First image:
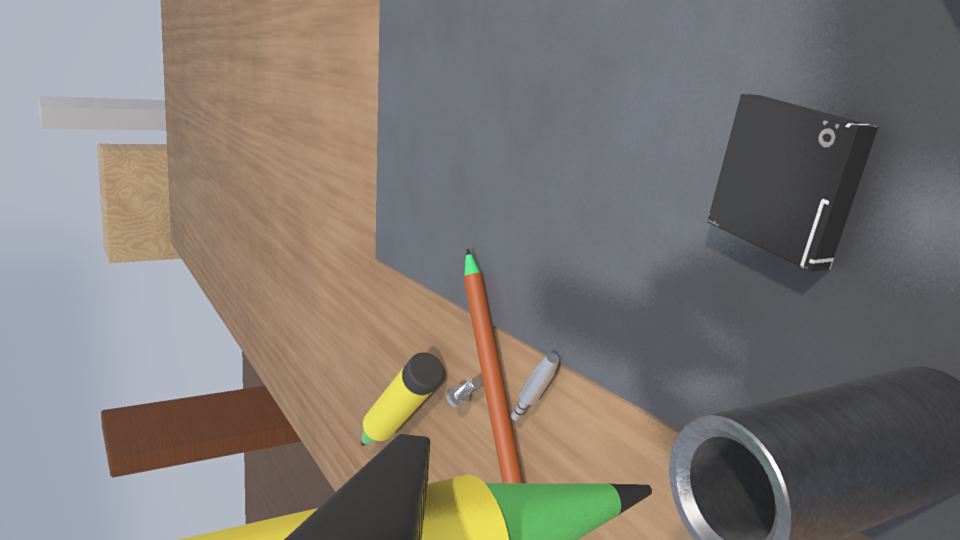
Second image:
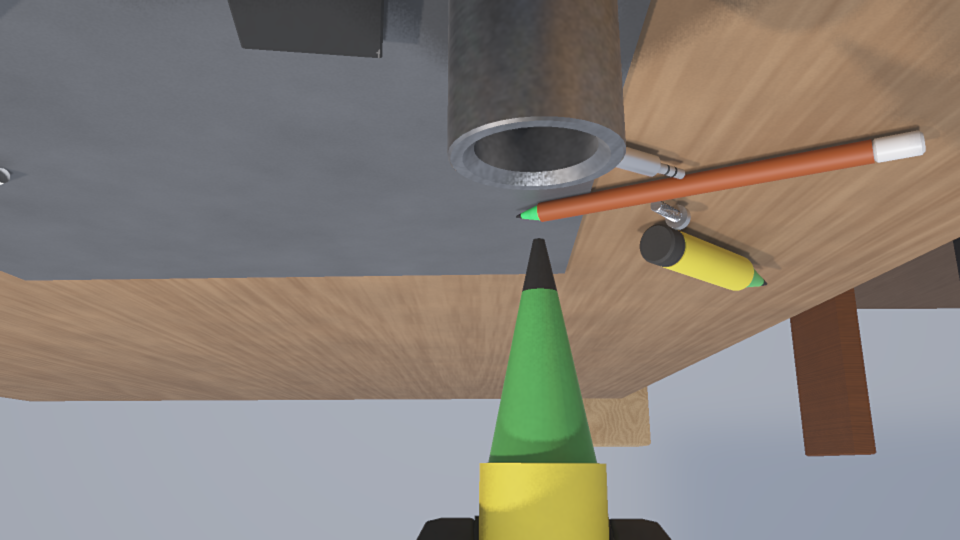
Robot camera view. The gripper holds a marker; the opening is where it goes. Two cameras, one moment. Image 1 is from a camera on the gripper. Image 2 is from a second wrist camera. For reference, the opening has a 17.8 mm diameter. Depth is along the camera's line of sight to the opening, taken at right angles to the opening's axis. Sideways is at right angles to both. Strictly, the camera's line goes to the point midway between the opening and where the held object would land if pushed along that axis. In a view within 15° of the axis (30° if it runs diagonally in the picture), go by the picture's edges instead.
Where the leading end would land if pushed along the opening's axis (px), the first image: (692, 476)
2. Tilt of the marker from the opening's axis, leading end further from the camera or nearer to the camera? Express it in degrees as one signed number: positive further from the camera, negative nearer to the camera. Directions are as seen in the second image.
0
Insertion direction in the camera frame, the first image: [0.87, -0.08, 0.49]
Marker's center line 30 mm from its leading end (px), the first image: (490, 532)
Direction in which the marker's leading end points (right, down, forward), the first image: [0.87, -0.06, 0.49]
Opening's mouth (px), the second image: (536, 159)
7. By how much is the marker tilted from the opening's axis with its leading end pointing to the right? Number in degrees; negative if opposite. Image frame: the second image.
1
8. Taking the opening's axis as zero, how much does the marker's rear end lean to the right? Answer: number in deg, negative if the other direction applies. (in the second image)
-1
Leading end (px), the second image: (538, 239)
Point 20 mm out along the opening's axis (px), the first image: (628, 523)
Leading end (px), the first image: (648, 489)
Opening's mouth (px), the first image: (722, 493)
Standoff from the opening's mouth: 10 mm
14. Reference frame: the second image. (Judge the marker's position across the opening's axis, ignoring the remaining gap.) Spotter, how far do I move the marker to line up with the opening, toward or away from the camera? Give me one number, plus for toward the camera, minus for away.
+7 mm
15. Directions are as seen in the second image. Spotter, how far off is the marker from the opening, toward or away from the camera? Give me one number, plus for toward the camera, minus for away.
-7 mm
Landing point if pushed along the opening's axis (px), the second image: (537, 176)
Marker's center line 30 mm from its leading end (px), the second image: (542, 448)
